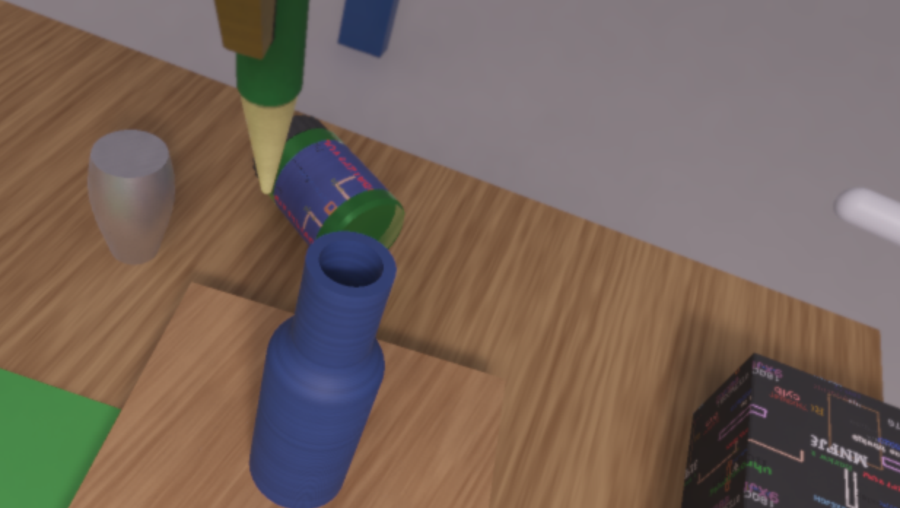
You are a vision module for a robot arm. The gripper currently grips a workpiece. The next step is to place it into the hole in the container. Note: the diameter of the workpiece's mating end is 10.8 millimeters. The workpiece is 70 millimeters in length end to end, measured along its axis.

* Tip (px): [266, 189]
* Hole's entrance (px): [351, 263]
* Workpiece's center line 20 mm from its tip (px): [268, 120]
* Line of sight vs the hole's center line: 46°
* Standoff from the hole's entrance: 29.2 mm
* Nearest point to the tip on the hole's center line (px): [375, 170]
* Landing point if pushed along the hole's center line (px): [254, 283]
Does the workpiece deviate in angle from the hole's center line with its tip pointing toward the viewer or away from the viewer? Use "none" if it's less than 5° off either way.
Away
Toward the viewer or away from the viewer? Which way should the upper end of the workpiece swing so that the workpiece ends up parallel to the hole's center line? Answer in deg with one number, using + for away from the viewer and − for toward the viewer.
+11
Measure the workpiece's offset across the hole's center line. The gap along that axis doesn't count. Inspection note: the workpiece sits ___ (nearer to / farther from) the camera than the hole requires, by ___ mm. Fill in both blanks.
Nearer to, 13.0 mm
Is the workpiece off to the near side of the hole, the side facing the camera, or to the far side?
near
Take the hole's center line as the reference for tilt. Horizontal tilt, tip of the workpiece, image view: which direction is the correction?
Left
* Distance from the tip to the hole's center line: 25.6 mm
